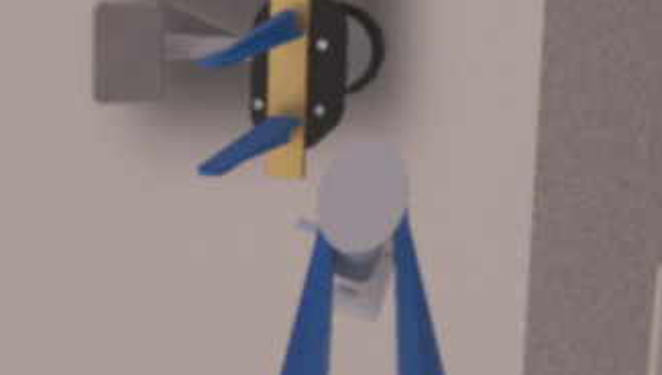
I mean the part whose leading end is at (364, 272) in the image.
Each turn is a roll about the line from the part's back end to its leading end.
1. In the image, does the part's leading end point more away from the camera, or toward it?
away

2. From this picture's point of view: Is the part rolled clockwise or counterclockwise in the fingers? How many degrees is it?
clockwise, 18.6°
